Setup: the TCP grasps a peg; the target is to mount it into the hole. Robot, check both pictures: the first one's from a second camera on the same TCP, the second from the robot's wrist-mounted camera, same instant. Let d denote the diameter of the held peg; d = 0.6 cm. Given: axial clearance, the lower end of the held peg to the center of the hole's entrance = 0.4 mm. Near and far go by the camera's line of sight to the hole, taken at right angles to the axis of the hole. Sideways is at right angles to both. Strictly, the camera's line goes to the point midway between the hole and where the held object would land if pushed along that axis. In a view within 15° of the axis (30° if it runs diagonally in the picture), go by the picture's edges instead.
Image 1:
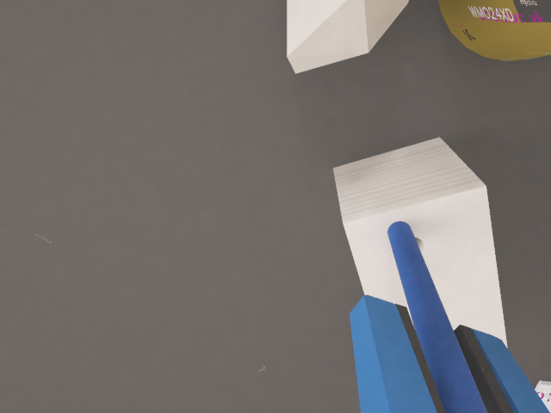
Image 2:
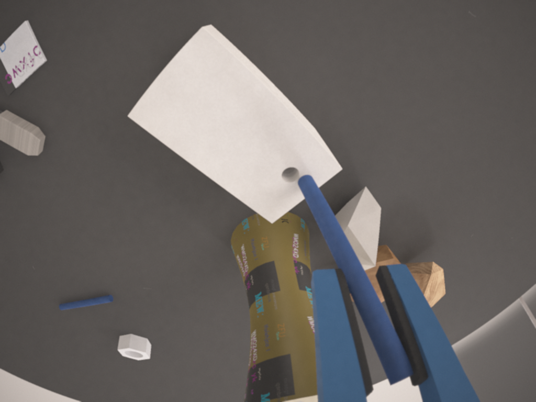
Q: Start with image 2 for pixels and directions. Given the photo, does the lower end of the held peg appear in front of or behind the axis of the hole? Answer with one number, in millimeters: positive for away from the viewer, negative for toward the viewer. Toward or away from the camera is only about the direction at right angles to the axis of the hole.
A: 5
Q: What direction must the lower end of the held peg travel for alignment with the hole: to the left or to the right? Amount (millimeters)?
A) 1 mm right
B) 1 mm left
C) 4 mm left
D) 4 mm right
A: C
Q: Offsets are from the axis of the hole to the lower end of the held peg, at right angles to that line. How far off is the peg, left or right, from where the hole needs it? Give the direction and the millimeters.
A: 4 mm right
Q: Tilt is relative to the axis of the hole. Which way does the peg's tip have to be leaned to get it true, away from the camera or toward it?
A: Away
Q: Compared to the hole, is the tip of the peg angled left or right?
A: Left.
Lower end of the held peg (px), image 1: (399, 231)
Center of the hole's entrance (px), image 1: (411, 247)
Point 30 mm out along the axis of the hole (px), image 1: (447, 330)
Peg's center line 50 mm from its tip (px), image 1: (451, 381)
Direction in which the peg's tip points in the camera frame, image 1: [0.12, -0.38, 0.92]
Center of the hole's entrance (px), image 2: (290, 174)
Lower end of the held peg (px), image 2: (305, 181)
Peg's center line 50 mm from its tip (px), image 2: (367, 301)
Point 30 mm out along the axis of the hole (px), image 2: (311, 235)
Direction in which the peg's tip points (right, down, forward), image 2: [-0.22, -0.64, 0.74]
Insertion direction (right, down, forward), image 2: [-0.13, -0.61, 0.78]
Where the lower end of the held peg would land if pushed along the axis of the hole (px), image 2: (305, 180)
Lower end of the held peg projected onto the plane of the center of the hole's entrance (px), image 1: (399, 230)
